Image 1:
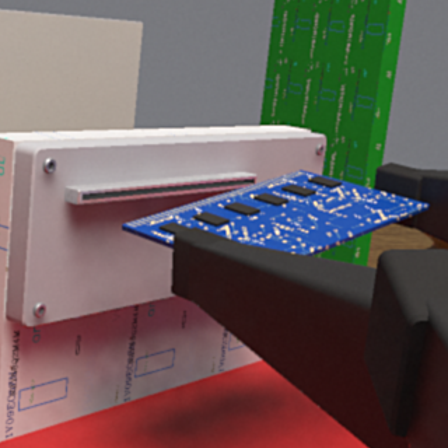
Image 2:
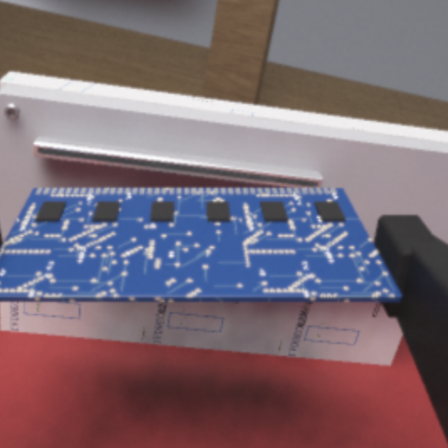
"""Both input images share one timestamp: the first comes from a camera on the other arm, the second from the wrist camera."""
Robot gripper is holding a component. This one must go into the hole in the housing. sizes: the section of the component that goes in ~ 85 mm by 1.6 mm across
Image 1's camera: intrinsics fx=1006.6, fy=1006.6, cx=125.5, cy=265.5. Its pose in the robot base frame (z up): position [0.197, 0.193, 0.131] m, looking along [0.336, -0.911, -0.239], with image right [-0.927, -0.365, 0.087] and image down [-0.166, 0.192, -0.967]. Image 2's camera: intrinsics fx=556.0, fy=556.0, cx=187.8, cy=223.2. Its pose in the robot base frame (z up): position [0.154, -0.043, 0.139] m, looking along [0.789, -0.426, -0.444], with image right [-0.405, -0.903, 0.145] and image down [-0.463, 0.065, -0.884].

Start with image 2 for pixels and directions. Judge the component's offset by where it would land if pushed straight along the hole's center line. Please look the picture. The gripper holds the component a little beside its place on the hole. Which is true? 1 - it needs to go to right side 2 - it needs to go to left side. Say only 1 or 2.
2
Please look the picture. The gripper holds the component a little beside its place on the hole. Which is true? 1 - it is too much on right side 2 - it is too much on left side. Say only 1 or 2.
1
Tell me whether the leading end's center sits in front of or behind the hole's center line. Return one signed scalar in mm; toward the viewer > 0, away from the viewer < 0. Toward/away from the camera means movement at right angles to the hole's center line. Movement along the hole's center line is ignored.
-0.3
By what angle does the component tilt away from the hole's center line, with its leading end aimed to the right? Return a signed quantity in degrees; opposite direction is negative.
2
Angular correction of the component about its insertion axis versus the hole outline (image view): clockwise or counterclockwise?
clockwise
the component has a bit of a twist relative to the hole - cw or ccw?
ccw
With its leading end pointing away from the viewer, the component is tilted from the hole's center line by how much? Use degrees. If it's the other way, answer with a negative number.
-3
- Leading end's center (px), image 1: (218, 197)
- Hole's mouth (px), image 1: (176, 188)
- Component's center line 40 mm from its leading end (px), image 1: (324, 230)
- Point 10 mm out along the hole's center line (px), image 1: (200, 194)
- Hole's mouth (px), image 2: (181, 168)
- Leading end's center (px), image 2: (188, 190)
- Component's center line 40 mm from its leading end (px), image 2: (188, 273)
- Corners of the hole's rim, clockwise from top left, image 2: (43, 148), (313, 181), (311, 187), (43, 154)
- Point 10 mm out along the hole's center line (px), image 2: (182, 180)
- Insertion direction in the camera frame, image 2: [-0.04, -0.45, 0.89]
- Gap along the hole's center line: 16.3 mm
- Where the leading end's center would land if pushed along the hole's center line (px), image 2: (186, 168)
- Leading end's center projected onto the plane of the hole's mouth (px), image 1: (179, 188)
